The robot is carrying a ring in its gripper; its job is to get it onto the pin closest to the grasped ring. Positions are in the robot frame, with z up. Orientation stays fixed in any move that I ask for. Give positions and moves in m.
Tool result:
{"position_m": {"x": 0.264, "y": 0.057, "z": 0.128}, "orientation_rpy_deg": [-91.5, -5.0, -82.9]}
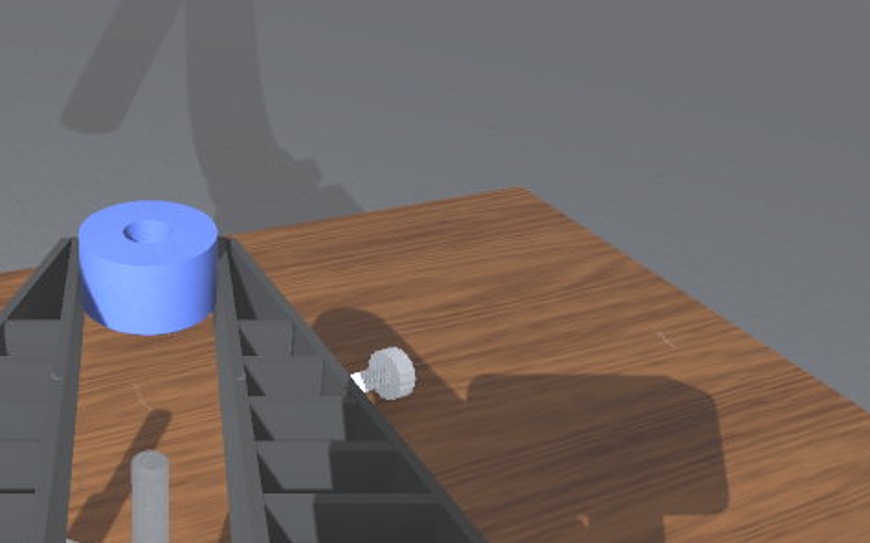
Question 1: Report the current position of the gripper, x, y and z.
{"x": 0.264, "y": 0.057, "z": 0.128}
